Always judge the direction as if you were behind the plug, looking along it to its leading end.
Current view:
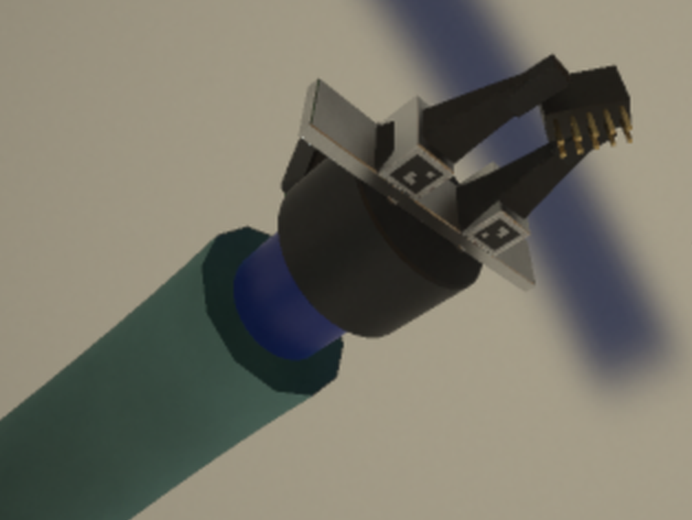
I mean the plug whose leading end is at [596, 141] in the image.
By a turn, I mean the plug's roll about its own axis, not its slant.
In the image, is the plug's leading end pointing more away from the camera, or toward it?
Toward
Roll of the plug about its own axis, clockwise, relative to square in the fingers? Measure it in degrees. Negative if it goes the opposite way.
-28
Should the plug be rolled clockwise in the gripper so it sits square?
Yes
